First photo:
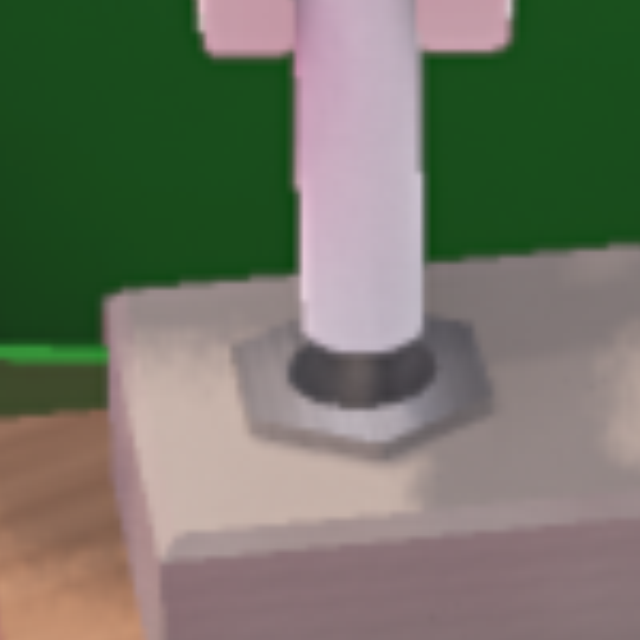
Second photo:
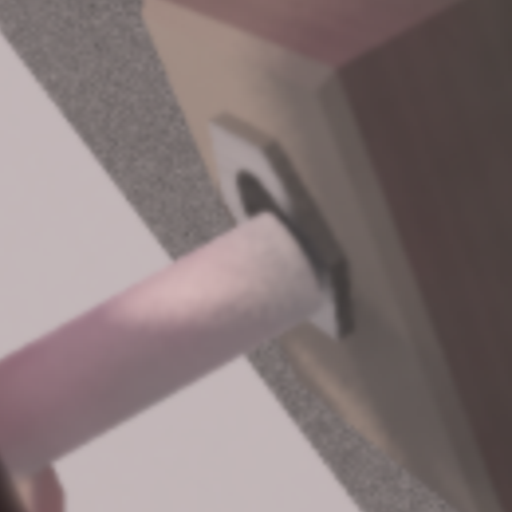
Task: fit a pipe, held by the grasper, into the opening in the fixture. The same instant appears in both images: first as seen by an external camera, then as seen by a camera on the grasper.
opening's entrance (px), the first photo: [361, 369]
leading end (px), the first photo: [363, 322]
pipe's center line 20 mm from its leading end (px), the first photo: [357, 80]
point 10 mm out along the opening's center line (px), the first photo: [358, 249]
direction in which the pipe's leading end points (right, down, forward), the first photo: [0.02, 0.91, 0.41]
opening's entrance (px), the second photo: [272, 229]
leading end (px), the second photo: [290, 262]
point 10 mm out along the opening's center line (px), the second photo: [164, 290]
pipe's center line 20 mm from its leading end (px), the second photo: [66, 388]
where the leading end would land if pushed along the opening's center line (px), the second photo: [302, 255]
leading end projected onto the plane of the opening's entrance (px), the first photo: [363, 334]
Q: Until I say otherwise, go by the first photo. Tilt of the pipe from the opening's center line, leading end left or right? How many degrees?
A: 0°
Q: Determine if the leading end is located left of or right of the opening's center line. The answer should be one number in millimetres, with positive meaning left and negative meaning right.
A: 0
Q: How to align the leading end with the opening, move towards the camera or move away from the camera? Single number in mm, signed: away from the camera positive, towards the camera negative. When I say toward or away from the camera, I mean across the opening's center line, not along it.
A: -5
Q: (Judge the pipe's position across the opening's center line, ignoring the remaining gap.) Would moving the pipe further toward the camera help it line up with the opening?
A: Yes
